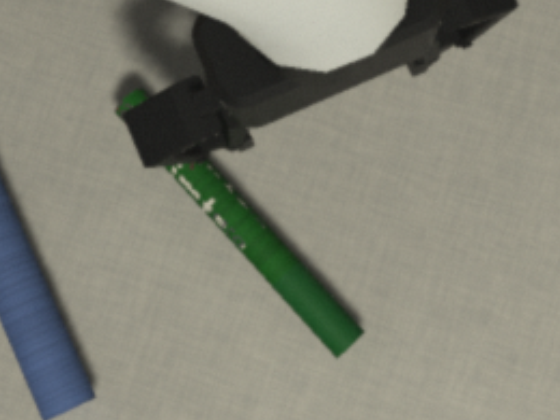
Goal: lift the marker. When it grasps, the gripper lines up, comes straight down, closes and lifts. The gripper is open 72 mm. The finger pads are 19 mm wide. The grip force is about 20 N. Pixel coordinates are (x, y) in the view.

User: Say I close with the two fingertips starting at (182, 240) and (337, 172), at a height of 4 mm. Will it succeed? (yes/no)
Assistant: yes
